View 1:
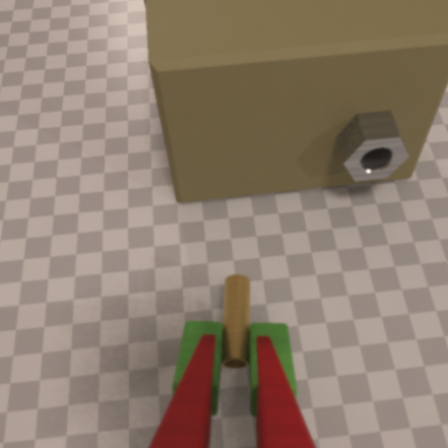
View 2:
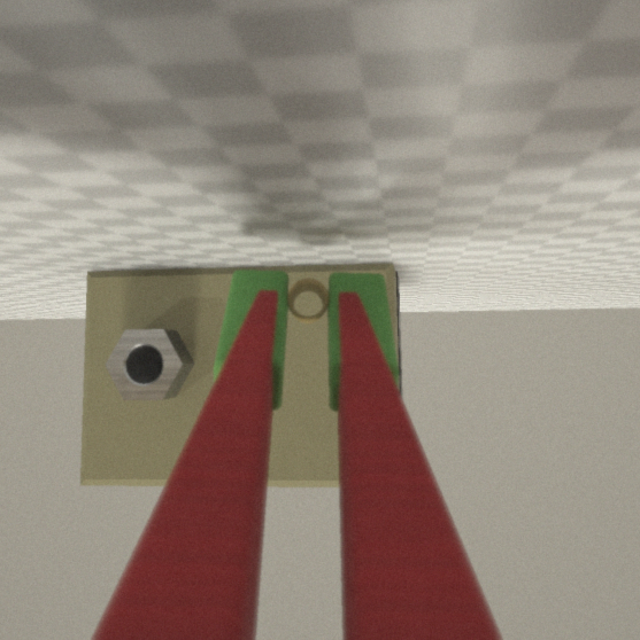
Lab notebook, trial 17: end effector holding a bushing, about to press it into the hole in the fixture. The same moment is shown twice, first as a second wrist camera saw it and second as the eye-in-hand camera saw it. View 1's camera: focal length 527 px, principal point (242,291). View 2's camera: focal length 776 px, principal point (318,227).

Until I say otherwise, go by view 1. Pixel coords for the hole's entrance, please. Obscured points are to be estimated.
(376,160)
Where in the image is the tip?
(237,281)
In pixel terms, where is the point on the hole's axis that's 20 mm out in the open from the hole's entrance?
(394,216)
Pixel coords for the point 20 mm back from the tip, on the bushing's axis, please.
(235,348)
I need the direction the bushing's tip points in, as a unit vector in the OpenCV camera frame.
[0.02, -0.87, 0.50]
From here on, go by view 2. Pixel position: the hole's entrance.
(143,364)
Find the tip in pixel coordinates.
(308,305)
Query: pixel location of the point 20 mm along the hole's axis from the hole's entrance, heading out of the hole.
(110,366)
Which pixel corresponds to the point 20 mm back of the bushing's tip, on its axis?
(308,300)
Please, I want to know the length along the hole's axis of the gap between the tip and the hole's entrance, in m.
0.027 m
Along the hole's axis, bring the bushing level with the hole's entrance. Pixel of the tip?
(324,311)
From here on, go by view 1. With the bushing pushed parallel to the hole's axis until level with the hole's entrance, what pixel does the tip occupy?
(226,202)
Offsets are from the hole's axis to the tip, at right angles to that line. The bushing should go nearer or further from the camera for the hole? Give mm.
Nearer, 2 mm.
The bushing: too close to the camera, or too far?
Too far
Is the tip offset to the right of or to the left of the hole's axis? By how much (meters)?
Left, 0.045 m
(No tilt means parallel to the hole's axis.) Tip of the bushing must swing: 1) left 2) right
1
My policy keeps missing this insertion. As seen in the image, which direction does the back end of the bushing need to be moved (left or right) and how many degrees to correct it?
Right, 8 degrees
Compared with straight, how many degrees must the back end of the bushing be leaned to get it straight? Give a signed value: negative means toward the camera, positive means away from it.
+3°
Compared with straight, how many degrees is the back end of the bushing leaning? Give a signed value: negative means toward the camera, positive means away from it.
-3°
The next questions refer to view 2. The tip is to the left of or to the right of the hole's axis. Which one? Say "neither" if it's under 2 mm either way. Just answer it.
Right
